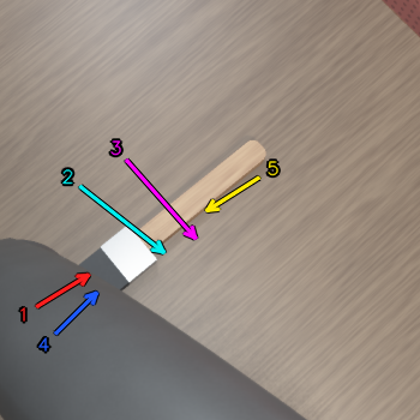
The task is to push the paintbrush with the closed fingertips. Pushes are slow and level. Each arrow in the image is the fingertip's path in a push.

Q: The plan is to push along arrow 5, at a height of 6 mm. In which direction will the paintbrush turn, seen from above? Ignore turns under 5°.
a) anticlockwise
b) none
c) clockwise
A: b
